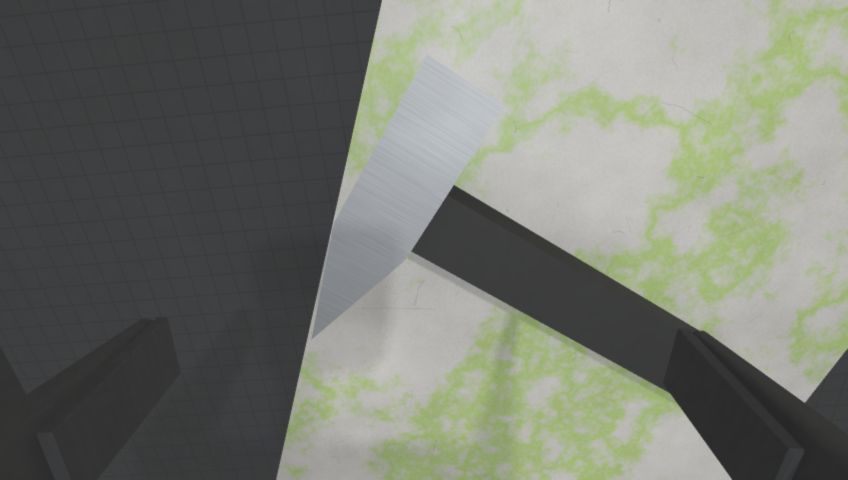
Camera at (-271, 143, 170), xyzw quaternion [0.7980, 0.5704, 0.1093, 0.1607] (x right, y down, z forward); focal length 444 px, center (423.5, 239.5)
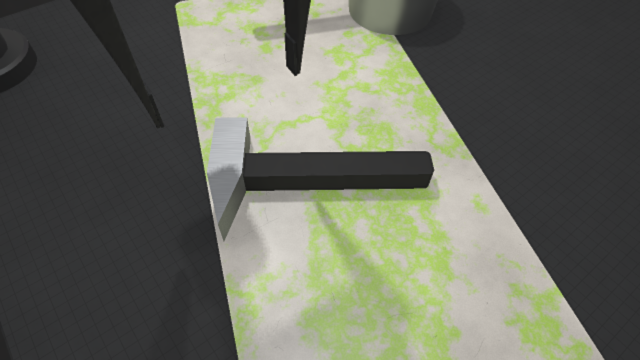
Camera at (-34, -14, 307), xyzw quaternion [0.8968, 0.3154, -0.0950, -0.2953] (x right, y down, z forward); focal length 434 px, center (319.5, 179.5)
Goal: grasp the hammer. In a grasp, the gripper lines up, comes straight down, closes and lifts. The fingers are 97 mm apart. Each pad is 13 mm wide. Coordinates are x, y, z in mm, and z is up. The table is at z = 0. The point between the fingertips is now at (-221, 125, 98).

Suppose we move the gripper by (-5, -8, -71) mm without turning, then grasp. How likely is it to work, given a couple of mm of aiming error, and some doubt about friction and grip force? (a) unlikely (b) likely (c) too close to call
c

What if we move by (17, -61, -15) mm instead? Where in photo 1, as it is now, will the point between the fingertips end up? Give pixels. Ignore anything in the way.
(221, 429)

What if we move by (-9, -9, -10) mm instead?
(371, 300)
